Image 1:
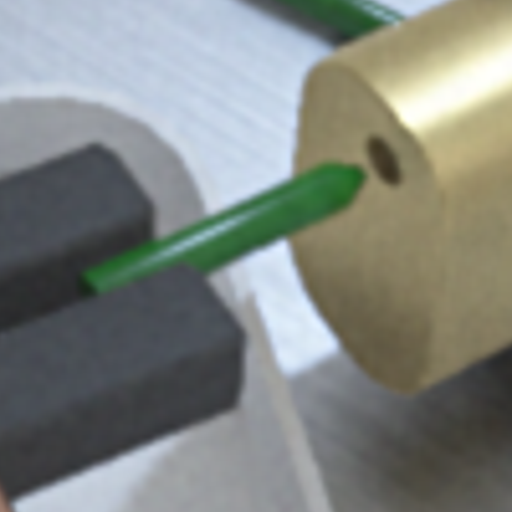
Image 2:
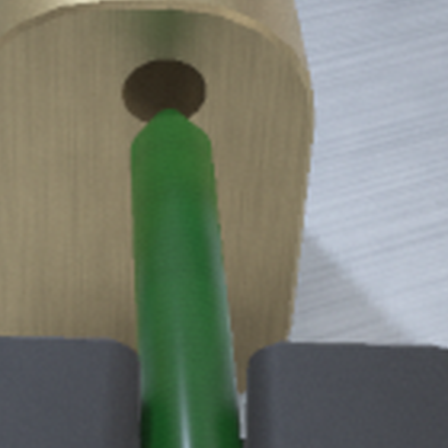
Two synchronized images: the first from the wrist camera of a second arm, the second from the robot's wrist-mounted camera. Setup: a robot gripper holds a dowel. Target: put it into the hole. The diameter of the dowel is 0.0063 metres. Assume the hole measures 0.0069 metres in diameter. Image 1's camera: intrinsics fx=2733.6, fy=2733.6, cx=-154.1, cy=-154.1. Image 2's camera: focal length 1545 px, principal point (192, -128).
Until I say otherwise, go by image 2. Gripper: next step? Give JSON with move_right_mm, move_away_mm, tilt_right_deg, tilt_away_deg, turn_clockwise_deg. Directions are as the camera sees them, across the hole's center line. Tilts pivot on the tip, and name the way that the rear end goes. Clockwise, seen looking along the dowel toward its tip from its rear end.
{"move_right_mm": -0.2, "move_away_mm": 0.0, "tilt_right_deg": 0, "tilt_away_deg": 1, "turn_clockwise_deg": 0}
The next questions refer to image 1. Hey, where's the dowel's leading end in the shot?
(362, 173)
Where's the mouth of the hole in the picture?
(383, 161)
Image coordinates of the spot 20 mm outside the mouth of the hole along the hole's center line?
(244, 229)
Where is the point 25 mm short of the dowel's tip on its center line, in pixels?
(184, 256)
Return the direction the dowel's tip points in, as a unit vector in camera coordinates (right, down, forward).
[0.88, -0.34, 0.34]
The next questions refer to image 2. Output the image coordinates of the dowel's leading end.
(168, 119)
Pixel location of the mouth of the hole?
(164, 92)
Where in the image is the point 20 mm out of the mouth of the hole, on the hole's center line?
(179, 278)
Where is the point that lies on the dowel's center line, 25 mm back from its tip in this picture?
(186, 371)
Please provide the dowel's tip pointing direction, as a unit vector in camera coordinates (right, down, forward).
[-0.06, -0.51, 0.86]
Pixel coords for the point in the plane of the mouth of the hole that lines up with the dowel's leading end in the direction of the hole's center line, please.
(166, 92)
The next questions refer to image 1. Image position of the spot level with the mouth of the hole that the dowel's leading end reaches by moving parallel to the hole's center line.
(384, 162)
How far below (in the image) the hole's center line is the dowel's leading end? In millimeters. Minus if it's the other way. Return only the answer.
0.2
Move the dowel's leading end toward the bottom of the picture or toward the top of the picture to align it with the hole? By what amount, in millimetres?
up, 0.2 mm
